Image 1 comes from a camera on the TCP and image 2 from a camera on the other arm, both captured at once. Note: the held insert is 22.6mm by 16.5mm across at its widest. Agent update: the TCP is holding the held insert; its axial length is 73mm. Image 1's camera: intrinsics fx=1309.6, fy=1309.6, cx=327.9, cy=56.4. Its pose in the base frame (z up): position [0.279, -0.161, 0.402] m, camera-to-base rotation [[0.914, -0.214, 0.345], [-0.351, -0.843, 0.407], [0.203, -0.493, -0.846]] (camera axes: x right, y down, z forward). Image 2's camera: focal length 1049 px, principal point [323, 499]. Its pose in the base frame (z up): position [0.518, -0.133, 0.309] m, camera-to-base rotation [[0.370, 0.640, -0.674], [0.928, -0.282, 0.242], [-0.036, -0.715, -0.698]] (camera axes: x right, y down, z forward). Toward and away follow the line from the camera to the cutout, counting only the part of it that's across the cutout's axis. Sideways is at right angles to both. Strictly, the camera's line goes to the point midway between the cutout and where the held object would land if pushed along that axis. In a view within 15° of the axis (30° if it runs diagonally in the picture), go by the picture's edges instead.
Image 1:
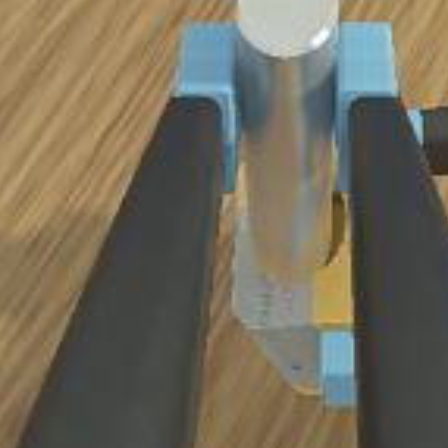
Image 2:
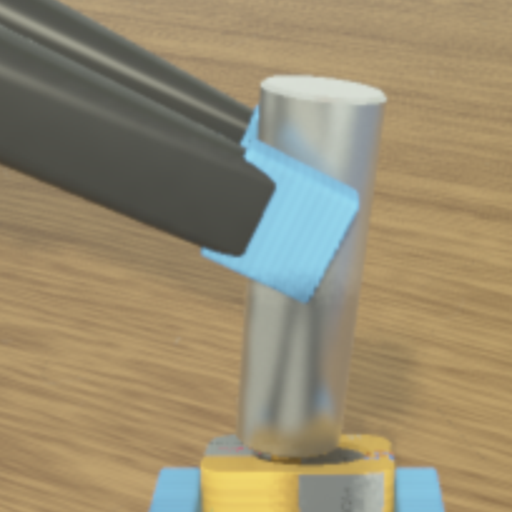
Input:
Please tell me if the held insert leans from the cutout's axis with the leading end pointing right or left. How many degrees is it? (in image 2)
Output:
6° left
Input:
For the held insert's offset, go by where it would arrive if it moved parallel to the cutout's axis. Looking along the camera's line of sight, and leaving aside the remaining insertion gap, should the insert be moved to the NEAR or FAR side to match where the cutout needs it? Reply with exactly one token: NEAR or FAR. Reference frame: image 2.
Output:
NEAR
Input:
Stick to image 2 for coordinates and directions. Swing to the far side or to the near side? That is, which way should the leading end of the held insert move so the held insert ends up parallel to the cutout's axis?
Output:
Near side
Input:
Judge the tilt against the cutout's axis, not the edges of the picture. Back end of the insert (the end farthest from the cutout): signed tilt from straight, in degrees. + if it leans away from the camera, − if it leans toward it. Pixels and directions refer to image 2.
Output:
-15°
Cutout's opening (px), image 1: [303, 218]
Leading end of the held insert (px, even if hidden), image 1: [290, 237]
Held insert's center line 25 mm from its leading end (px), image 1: [289, 167]
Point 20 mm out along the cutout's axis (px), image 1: [276, 174]
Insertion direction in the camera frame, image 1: [0.24, 0.52, 0.82]
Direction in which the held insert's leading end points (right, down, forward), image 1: [-0.01, 0.62, 0.78]
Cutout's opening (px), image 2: [311, 452]
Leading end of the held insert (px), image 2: [287, 439]
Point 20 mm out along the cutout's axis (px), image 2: [310, 360]
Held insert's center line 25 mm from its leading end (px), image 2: [298, 333]
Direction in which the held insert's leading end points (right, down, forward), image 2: [-0.11, 0.83, 0.55]
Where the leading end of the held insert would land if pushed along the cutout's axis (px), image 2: [287, 449]
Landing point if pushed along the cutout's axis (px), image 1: [293, 242]
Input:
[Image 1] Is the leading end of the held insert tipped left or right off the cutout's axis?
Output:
Left
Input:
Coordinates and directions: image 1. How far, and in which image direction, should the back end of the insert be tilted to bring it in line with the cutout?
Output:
16° to the left
